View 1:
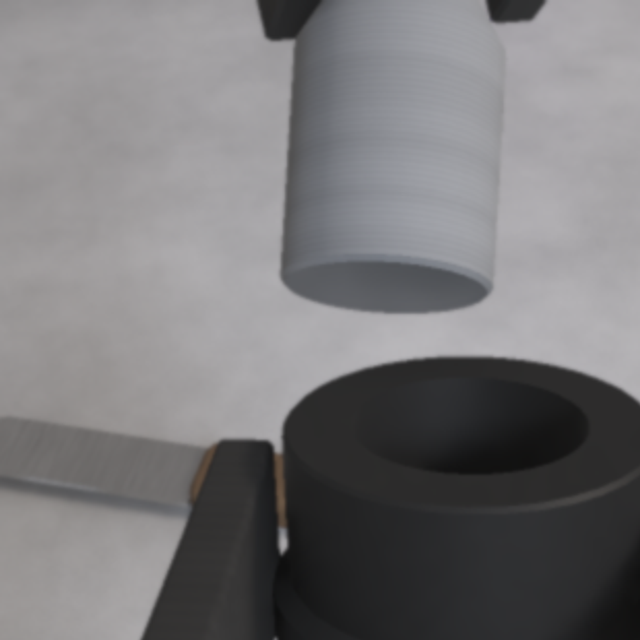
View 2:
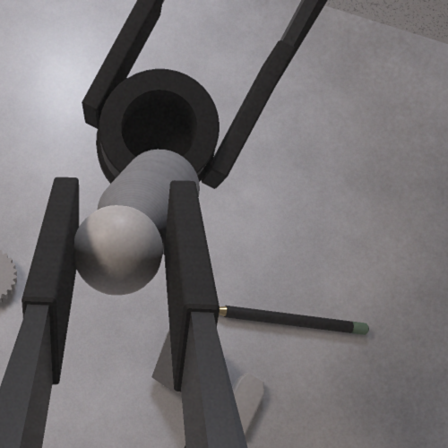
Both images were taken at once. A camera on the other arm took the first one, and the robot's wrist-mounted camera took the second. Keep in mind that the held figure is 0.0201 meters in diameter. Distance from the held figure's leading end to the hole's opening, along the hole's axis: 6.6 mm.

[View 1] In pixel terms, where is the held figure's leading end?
(386, 289)
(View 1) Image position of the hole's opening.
(469, 422)
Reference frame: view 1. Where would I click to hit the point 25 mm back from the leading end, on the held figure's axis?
(401, 27)
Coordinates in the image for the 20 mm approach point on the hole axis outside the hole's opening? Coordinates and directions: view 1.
(476, 187)
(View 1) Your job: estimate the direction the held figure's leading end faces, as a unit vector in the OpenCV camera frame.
[-0.06, 1.00, -0.02]
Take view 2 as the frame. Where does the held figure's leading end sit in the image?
(160, 187)
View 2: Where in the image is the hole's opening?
(159, 127)
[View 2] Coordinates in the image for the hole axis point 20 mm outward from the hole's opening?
(164, 103)
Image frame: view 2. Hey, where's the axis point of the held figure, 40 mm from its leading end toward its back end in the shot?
(116, 251)
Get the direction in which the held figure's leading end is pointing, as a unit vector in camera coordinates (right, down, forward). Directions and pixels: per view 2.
[0.34, -0.43, 0.84]
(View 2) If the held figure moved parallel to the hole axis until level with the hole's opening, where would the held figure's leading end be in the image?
(159, 191)
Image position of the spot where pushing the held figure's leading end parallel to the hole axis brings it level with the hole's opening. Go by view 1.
(386, 356)
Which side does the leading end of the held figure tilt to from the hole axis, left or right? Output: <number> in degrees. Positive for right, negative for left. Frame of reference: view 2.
+16
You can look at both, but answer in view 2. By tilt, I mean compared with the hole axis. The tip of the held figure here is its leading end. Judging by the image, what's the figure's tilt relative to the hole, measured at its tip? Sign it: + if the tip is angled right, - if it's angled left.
16°
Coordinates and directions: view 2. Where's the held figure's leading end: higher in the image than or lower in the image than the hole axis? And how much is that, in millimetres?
lower, 18 mm
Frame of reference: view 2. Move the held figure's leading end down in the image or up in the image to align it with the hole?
up
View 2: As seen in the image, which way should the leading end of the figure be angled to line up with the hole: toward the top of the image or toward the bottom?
bottom
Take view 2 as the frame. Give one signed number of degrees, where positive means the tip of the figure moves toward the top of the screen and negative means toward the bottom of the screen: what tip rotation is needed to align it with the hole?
-28
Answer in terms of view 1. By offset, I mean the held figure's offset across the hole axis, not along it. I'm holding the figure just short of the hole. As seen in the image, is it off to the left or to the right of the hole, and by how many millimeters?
To the left, 8 mm
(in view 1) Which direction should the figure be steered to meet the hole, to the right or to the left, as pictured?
It should be steered to the right.
